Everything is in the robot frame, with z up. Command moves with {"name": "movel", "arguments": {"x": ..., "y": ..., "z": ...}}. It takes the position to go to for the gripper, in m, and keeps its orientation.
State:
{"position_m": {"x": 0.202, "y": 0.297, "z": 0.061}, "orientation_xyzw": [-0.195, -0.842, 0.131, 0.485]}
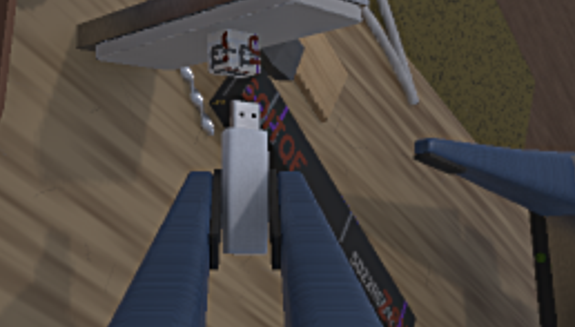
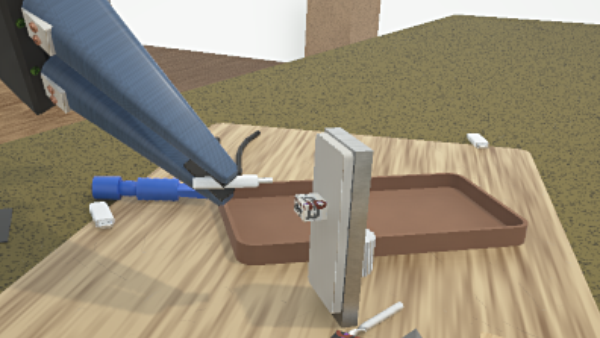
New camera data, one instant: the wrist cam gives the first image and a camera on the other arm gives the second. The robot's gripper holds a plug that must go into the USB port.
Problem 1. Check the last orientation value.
[-0.195, -0.842, 0.131, 0.485]
